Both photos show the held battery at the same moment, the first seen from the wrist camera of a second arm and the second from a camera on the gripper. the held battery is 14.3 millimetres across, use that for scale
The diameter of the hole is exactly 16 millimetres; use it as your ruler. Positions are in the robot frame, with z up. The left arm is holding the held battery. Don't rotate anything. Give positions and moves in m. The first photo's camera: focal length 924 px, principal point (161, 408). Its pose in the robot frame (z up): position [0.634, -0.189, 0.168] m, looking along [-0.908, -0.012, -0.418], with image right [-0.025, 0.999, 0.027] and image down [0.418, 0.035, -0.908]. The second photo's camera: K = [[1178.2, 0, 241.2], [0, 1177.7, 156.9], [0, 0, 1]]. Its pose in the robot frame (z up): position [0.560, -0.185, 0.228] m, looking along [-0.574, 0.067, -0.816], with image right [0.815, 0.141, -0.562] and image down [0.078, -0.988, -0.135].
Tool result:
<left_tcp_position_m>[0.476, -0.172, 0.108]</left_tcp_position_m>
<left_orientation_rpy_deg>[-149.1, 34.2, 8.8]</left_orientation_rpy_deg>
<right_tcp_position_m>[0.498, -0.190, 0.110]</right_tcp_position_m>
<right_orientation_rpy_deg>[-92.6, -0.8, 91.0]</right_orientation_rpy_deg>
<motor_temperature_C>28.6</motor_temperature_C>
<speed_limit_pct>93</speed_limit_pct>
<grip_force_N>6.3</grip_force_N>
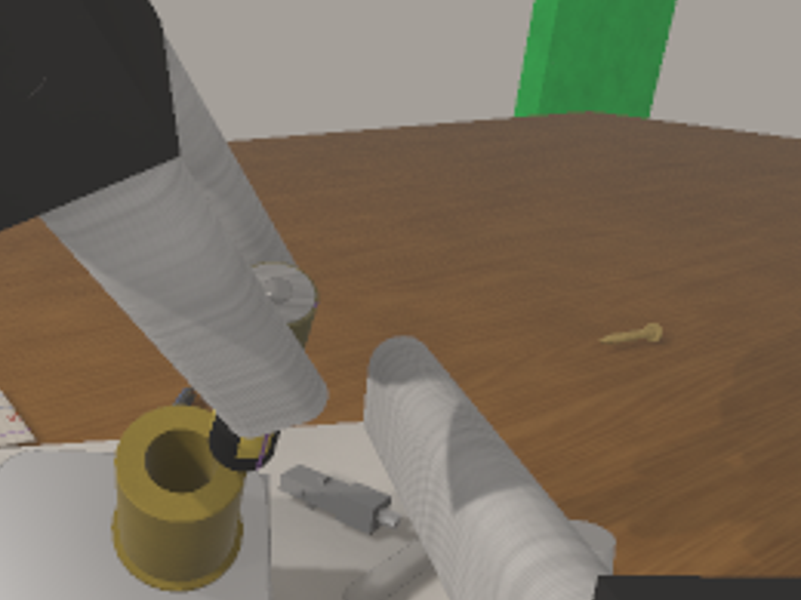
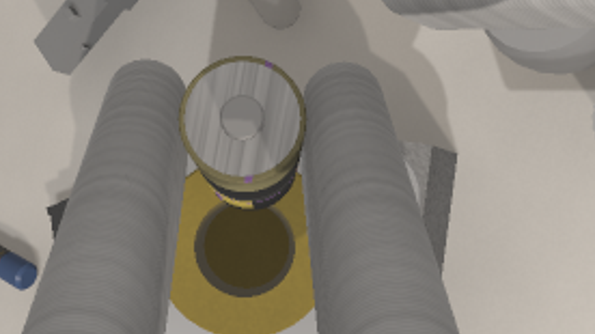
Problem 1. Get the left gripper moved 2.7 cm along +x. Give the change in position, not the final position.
[0.027, 0.000, 0.000]
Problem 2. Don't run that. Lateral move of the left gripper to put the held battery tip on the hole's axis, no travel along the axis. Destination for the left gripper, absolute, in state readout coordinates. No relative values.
[0.477, -0.185, 0.108]
